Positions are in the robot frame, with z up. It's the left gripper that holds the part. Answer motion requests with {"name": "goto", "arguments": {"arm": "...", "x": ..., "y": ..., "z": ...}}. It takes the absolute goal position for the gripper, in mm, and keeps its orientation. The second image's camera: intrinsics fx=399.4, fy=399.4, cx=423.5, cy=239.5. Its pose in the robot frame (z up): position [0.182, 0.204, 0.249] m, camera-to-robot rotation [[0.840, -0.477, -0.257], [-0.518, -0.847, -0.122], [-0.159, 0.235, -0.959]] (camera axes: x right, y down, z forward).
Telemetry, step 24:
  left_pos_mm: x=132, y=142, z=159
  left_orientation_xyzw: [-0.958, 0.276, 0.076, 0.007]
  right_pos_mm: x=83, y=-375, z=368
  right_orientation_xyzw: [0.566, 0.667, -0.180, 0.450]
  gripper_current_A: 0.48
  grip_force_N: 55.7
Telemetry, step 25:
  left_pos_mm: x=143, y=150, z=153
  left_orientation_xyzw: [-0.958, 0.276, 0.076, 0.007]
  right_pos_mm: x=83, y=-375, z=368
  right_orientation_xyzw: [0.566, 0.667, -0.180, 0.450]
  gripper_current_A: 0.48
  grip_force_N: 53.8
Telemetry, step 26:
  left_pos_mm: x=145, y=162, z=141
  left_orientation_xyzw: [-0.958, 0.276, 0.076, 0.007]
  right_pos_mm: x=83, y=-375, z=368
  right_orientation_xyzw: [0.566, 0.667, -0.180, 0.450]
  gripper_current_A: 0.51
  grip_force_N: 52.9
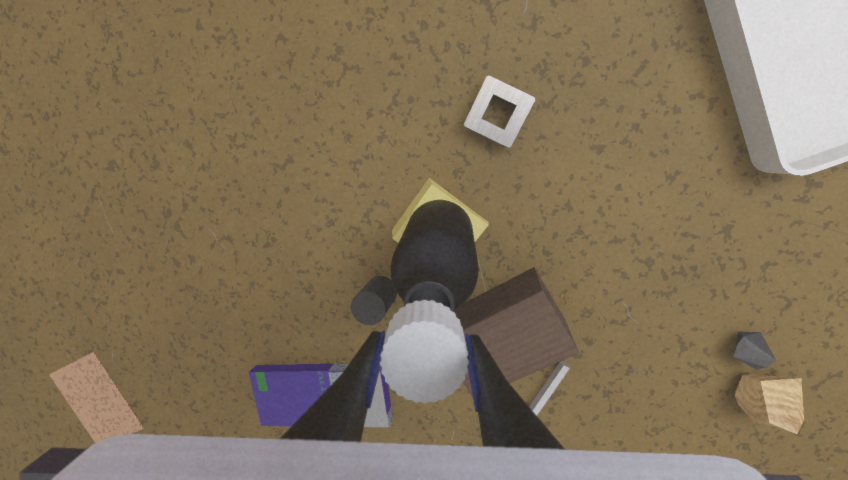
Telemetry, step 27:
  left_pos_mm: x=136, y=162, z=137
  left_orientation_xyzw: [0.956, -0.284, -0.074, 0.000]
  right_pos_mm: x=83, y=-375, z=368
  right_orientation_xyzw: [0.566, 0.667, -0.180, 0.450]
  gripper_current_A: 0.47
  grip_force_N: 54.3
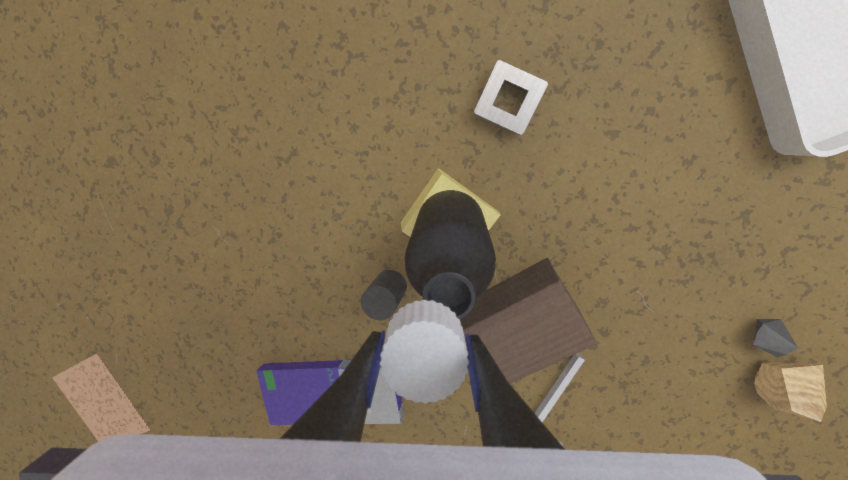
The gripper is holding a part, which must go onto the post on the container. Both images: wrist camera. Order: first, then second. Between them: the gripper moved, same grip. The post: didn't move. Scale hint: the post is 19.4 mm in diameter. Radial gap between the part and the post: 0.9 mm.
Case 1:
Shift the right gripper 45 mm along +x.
{"name": "goto", "arguments": {"arm": "right", "x": 128, "y": -375, "z": 368}}
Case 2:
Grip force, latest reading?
54.3 N
